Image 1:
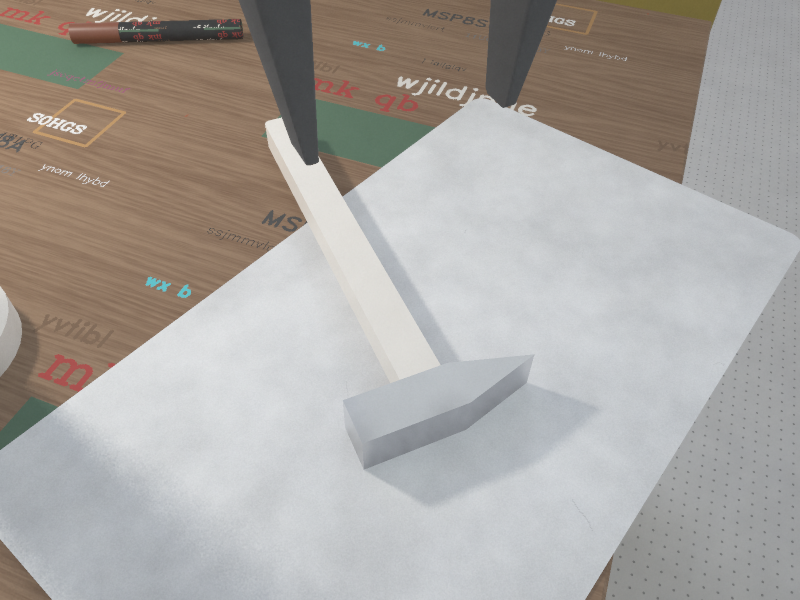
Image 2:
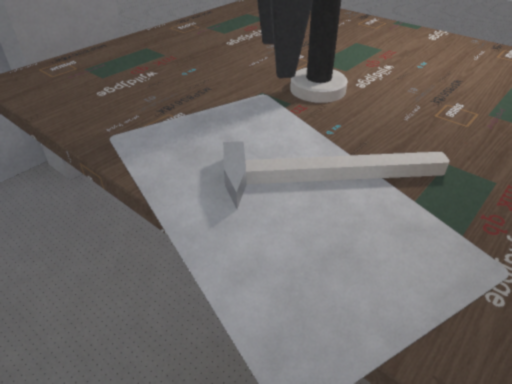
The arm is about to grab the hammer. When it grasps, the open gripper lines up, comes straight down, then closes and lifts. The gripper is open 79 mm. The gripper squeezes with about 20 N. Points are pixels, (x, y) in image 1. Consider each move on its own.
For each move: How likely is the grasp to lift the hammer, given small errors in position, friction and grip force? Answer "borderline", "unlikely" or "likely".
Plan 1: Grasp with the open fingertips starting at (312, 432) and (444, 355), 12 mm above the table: likely
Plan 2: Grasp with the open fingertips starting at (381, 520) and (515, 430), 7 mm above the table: unlikely
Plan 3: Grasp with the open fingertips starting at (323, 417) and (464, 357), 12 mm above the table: likely
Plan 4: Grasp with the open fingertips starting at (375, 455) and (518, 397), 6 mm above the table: unlikely
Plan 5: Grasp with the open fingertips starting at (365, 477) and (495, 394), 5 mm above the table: unlikely
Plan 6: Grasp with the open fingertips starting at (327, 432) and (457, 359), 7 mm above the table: likely
